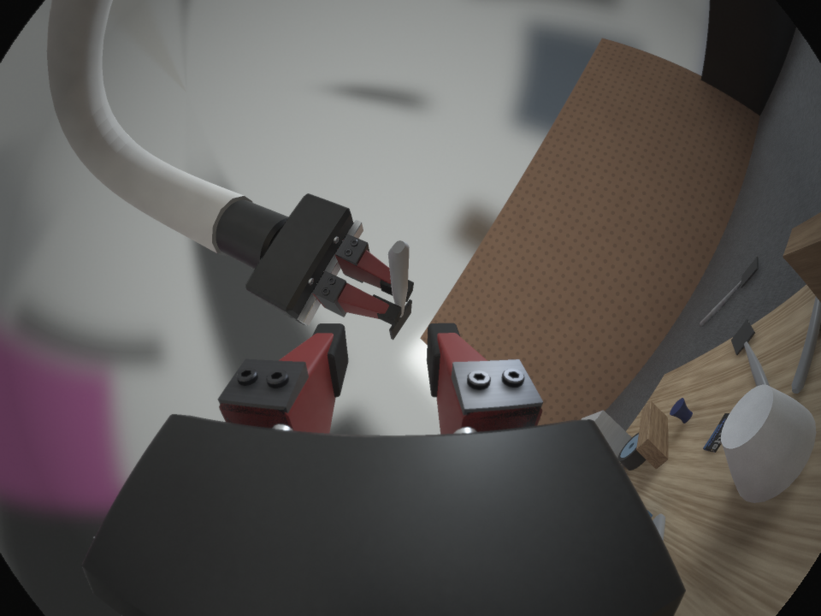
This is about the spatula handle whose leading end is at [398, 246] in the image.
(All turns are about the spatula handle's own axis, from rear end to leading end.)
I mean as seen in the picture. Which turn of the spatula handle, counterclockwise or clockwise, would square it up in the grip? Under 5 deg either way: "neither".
counterclockwise

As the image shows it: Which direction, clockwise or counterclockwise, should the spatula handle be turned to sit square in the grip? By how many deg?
counterclockwise, 7 deg

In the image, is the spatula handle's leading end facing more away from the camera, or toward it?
toward

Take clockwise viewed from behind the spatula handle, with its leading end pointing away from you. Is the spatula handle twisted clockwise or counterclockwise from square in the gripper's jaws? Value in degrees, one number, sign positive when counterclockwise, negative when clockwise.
7
